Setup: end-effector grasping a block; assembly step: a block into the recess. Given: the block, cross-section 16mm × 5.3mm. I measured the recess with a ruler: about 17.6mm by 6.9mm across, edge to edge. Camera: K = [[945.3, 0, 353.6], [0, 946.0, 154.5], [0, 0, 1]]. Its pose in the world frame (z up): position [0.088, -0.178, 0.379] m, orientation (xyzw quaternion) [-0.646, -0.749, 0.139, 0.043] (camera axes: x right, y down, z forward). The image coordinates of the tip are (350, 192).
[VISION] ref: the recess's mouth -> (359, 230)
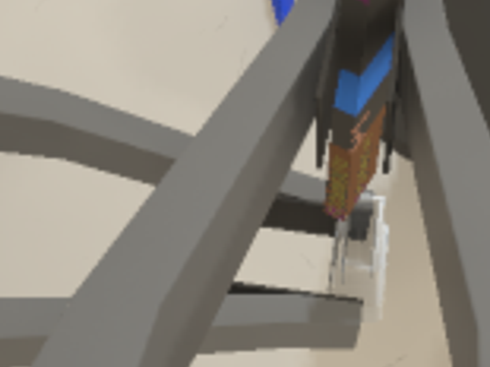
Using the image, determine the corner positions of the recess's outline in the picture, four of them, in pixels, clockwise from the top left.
(348, 199), (376, 201), (370, 263), (341, 261)

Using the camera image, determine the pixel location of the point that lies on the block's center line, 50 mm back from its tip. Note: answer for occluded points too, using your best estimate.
(367, 49)

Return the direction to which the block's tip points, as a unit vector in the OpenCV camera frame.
[-0.07, 0.58, 0.81]

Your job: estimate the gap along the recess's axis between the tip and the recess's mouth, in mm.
10.0 mm

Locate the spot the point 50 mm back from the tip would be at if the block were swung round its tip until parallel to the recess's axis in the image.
(351, 48)

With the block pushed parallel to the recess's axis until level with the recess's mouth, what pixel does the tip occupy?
(350, 215)

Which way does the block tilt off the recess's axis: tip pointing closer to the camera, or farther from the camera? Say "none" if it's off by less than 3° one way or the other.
none

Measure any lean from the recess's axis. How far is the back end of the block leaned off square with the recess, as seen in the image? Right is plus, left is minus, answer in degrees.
4°

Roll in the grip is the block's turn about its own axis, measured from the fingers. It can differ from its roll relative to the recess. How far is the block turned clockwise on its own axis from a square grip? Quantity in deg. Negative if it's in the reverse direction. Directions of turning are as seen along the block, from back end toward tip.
23

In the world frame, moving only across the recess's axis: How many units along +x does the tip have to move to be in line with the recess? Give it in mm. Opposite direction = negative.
3.6

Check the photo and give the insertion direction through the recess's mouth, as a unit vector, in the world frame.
[0.37, -0.06, -0.93]

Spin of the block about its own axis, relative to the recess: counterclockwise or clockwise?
Clockwise

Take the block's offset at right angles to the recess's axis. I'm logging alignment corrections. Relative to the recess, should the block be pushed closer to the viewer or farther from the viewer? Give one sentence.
It should be pushed closer to the viewer.

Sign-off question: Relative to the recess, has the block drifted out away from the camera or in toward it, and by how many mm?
Out away from the camera, 4.3 mm

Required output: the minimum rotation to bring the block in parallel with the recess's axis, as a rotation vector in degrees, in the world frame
[3, 0, 1]
